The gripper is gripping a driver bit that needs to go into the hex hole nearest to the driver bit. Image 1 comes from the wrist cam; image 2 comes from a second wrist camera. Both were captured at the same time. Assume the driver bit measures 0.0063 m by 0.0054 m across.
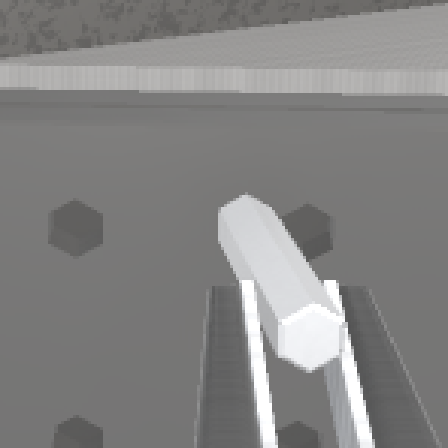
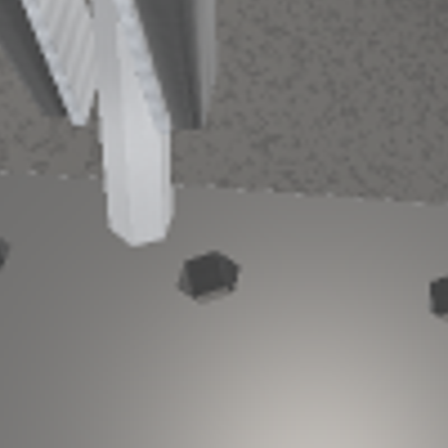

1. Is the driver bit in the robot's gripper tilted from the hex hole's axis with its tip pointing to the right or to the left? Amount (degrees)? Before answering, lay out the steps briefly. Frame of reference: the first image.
Tip at (244, 222)
30 mm back along its center line: (306, 330)
If it were straight, that would be at (253, 338)
The difference has a component of 53.5 px to the right
At about 12.09 px/mm, that's 53.5 / 12.09 = 4.4 mm
Its rear end leans asin(4.4 / 30) = 8° that way, so its tip points to the left
Answer: 8° left
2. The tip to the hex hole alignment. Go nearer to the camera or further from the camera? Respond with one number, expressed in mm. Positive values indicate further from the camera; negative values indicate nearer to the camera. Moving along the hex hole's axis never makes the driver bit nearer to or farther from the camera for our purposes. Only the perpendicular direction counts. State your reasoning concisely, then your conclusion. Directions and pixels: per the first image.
The first image: tip at (244, 222), hex hole at (306, 233)
The second image: tip at (141, 223), hex hole at (208, 277)
Let g be the gap along the axis, d the offset away from the first image's camera, and s the offset to the right in the first image
s ≈ -6.1 mm
In the first image it looks -2.3 mm out along the axis: 0.34 g + 0.94 d + 0.05 s = -2.3
In the second image it looks 6.6 mm out along the axis: 0.62 g - 0.76 d - 0.2 s = 6.6
Solving: g = 4.2 mm, d = -3.6 mm
Answer: 3.6
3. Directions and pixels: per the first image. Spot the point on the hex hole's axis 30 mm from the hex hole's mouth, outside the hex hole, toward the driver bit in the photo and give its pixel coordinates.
(328, 347)
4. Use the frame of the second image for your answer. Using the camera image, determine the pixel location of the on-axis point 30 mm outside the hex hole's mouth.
(153, 50)
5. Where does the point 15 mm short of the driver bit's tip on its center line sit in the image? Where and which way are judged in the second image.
(134, 115)
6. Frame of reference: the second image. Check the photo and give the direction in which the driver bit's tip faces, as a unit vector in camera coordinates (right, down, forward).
[-0.12, 0.65, 0.75]
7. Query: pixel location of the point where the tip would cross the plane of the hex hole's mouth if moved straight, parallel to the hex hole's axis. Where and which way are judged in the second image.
(149, 250)
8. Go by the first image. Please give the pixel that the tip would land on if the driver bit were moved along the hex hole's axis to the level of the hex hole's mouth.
(243, 209)
